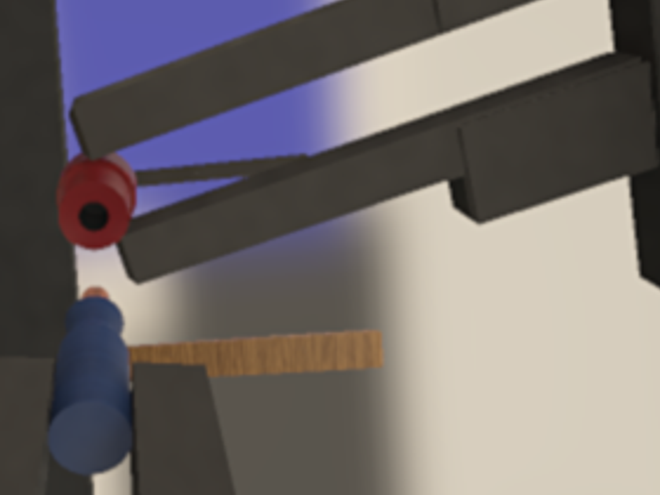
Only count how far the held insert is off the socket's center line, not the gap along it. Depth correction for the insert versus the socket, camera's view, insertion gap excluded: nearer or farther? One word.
nearer
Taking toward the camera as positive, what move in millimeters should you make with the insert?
16 mm
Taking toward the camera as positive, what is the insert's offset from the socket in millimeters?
-16 mm
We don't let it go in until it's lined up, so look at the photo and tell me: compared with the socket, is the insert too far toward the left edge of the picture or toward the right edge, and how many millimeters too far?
Toward the right edge, 2 mm
